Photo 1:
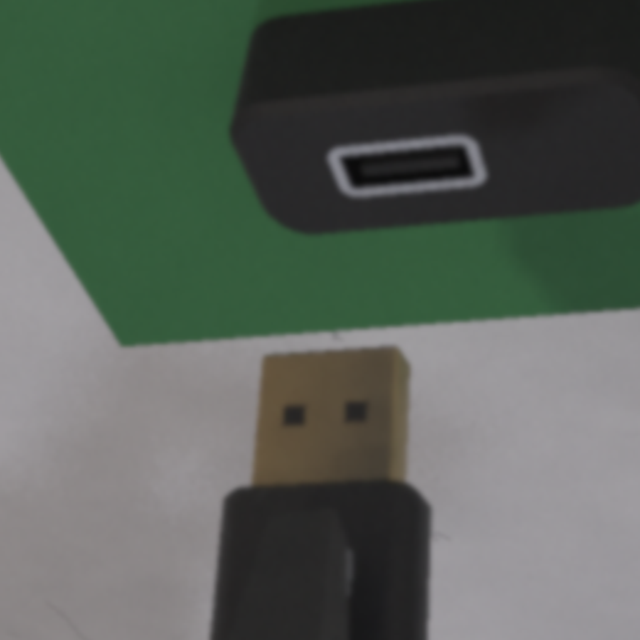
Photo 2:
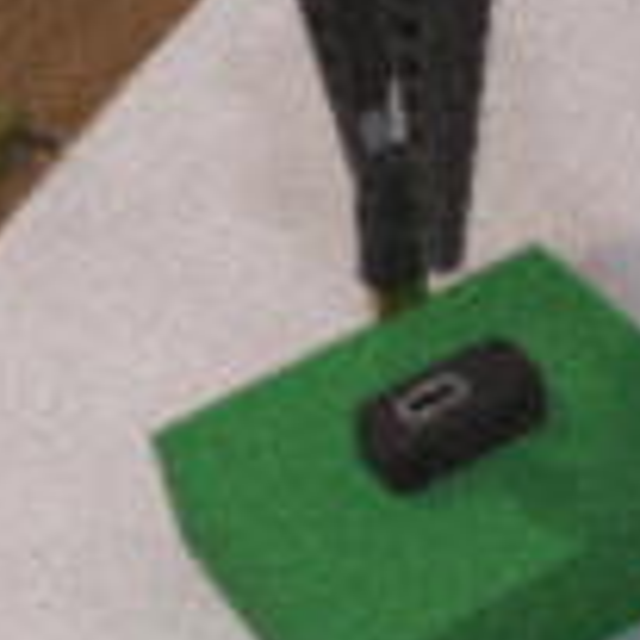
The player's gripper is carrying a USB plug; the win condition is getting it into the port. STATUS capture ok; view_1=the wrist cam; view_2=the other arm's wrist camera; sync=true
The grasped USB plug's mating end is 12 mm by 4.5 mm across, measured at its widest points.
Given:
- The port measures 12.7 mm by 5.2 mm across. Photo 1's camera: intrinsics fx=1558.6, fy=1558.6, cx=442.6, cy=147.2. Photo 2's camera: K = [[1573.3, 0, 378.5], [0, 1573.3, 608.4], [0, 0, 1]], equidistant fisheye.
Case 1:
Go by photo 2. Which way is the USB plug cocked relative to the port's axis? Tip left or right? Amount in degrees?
6° left
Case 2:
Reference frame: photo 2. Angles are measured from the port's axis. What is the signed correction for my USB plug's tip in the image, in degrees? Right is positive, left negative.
6°
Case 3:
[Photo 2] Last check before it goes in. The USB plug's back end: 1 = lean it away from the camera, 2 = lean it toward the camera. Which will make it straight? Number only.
1
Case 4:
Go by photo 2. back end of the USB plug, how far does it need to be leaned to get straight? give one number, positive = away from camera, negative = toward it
+11°
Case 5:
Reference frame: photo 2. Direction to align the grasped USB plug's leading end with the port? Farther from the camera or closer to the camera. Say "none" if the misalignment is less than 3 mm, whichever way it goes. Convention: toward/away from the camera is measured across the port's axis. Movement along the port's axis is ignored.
none
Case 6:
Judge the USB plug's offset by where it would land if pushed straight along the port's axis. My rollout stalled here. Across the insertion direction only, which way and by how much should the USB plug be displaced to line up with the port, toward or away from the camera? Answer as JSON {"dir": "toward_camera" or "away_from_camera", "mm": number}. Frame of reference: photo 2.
{"dir": "toward_camera", "mm": 1.8}
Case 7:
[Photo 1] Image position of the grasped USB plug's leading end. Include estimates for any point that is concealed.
(336, 358)
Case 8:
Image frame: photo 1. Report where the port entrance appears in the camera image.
(407, 166)
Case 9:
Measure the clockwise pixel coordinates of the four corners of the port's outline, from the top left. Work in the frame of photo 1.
(337, 154), (465, 142), (476, 177), (351, 189)
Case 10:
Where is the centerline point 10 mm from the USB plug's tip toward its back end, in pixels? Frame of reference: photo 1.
(329, 473)
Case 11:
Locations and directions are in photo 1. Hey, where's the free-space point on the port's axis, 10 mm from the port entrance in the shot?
(397, 247)
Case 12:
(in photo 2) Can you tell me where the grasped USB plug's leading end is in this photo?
(398, 306)
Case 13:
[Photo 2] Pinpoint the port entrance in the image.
(432, 398)
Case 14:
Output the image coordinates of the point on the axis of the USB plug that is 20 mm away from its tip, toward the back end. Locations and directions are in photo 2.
(399, 241)
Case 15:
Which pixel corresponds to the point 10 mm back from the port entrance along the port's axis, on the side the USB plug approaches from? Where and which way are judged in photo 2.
(427, 363)
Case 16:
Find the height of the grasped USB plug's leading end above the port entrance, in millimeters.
24.6
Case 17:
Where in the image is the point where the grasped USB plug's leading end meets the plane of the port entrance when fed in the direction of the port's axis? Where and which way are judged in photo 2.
(410, 395)
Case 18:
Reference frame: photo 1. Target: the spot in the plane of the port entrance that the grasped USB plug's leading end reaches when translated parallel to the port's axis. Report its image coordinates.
(367, 144)
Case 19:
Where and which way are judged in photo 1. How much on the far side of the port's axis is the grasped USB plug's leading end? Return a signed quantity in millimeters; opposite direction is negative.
-2.4
